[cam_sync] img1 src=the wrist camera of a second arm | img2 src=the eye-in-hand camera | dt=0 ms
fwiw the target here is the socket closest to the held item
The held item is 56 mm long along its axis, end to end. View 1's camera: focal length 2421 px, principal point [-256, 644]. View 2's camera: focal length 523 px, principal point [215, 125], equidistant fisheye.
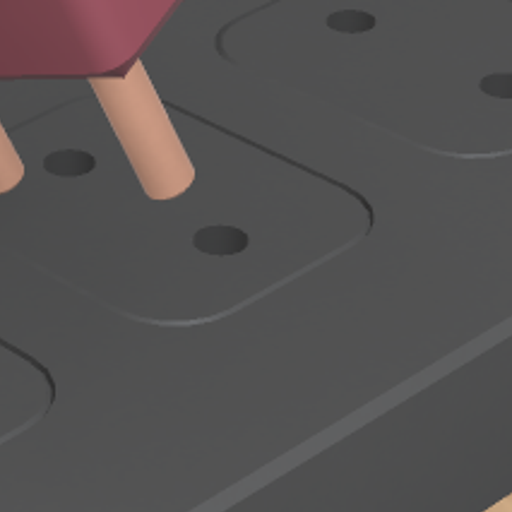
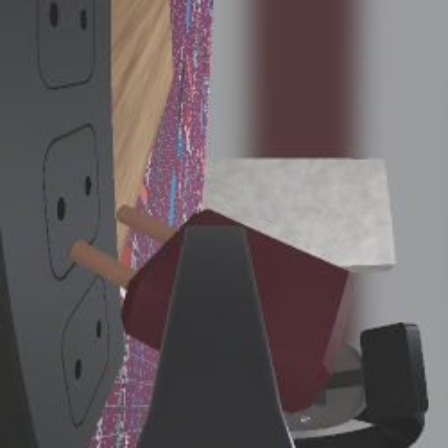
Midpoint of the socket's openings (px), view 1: [142, 200]
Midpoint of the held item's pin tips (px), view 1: [86, 184]
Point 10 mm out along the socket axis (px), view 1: [146, 101]
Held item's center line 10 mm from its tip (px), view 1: [39, 95]
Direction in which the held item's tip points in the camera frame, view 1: [0.48, 0.65, 0.59]
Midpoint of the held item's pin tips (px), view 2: [98, 229]
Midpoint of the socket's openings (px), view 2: [75, 196]
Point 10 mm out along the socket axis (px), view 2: [119, 198]
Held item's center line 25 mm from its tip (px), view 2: [198, 280]
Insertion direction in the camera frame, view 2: [-1.00, -0.01, 0.06]
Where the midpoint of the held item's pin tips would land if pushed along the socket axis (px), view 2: [77, 227]
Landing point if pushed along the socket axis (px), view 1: [85, 231]

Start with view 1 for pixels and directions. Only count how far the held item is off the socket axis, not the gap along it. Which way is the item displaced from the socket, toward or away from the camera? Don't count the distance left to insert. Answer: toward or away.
toward

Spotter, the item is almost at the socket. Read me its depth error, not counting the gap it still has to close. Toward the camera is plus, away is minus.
+5.3 mm

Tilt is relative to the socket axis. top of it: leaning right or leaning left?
left

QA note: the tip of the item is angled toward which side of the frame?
Right

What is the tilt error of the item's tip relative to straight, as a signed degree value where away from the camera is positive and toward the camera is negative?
+5°

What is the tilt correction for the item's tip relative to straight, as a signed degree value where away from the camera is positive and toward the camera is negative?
-5°

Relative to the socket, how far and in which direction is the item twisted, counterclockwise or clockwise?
It's twisted 12° counterclockwise.

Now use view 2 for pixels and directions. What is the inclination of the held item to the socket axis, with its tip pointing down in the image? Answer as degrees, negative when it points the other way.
-24

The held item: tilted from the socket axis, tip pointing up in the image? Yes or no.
Yes
